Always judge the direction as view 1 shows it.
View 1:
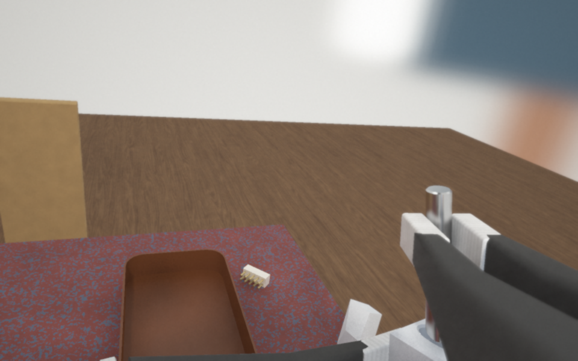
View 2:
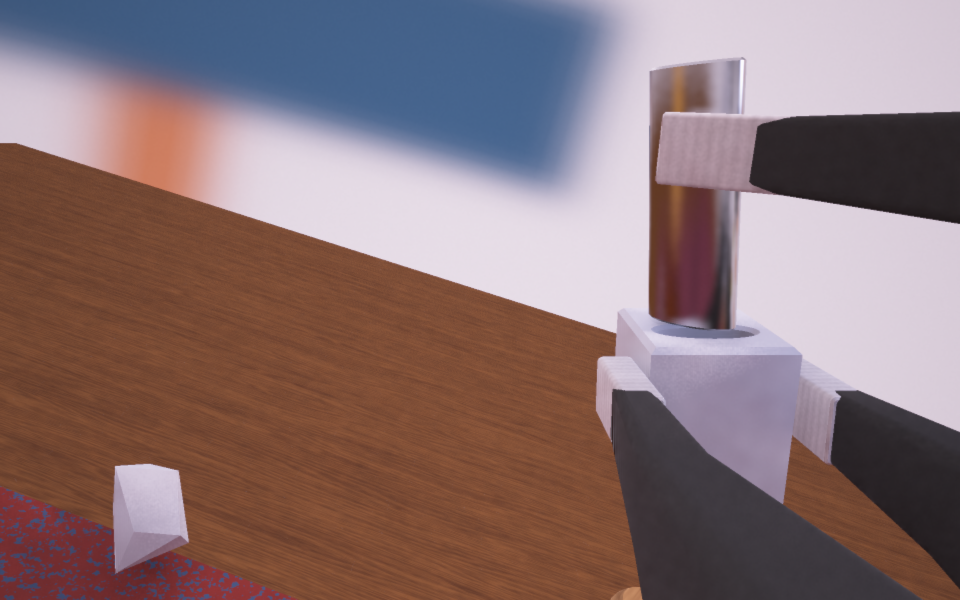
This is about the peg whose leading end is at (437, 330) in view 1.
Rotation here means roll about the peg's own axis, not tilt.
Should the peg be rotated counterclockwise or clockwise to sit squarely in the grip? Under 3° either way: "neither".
Counterclockwise
